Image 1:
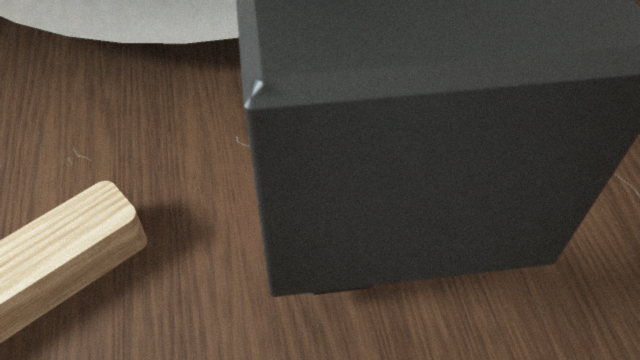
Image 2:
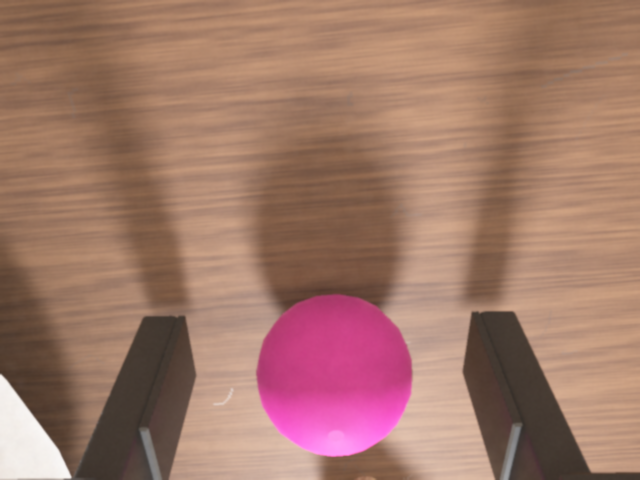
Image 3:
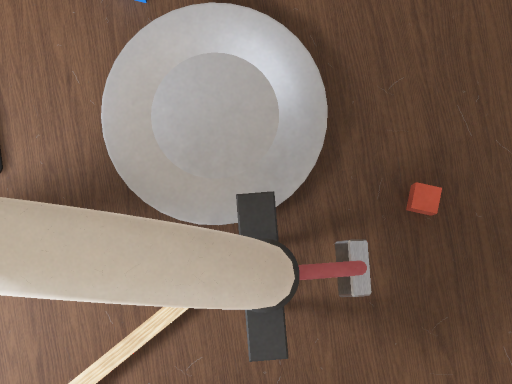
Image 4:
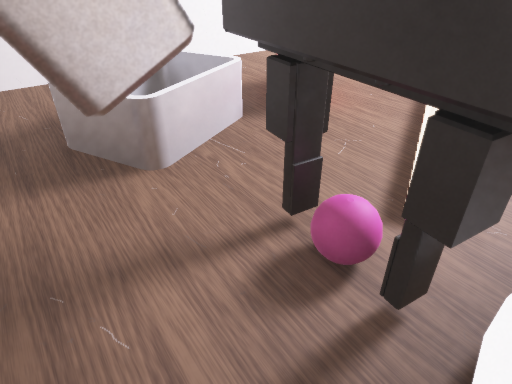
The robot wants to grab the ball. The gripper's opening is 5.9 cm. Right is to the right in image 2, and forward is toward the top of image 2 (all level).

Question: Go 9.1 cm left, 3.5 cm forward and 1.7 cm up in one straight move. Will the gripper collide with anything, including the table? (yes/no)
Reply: yes
